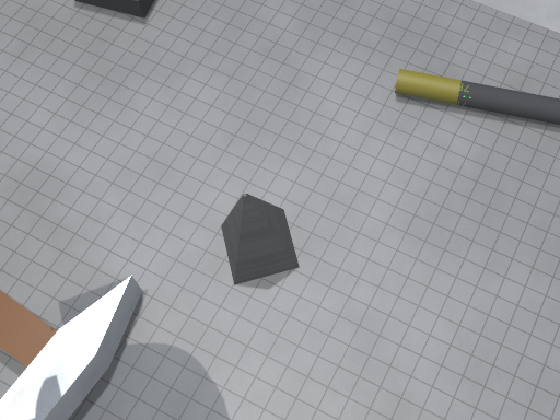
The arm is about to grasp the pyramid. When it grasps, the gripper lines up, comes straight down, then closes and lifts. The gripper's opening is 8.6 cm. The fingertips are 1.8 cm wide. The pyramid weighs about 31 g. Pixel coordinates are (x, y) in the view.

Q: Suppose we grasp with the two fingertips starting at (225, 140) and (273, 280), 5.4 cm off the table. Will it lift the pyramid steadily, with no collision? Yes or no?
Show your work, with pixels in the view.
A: Way in: clear.
The fingers overlap it by 1.4 cm from their tips.
Width at the pads: 0.9 cm
Once gripped, the pads press on it about 15° from head-on.
Weight: about 31 g
Center of mass: (256, 234), 0.0 cm horizontally from the middle of where it's gripped
The pads can hold that.
Answer: Yes
